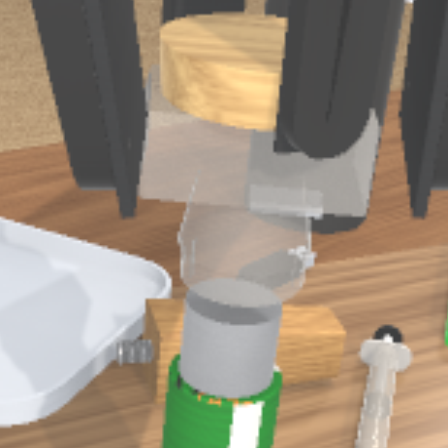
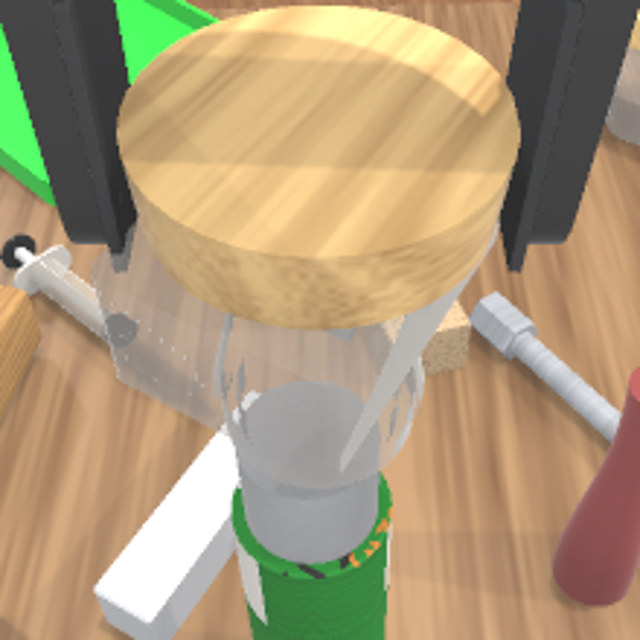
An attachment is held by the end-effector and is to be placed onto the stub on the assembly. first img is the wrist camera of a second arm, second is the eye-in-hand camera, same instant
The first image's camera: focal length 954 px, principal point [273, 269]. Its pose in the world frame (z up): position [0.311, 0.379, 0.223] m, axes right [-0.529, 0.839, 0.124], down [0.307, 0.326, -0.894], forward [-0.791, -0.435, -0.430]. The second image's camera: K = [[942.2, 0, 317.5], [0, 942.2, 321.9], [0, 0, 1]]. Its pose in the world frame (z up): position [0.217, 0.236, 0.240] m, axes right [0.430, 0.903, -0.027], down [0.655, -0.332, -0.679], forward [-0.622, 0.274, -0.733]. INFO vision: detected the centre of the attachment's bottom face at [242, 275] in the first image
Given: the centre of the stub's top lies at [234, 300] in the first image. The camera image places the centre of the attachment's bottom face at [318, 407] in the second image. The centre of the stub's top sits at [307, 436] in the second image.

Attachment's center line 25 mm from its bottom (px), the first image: [251, 180]
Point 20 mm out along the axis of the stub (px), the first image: [243, 226]
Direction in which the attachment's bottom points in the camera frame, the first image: [-0.10, 0.88, 0.47]
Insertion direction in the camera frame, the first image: [-0.12, 0.89, 0.43]
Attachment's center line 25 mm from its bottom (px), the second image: [318, 303]
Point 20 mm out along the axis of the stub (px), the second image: [302, 358]
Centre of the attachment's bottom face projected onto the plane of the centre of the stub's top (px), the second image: [319, 437]
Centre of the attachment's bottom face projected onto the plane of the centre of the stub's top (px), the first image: [238, 304]
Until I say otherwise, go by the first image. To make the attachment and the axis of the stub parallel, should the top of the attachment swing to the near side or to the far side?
Far side
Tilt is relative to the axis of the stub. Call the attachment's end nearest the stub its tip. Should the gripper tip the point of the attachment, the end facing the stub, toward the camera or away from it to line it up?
Toward the camera
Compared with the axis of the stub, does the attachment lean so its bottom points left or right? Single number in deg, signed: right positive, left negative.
1
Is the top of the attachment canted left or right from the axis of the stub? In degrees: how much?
1° left
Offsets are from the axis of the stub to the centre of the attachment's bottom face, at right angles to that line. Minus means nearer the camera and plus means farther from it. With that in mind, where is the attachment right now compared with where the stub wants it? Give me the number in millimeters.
-1.8 mm
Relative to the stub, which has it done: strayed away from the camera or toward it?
toward
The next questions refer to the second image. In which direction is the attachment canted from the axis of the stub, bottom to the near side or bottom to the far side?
Far side
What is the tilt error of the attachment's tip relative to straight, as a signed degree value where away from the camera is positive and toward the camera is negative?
+3°
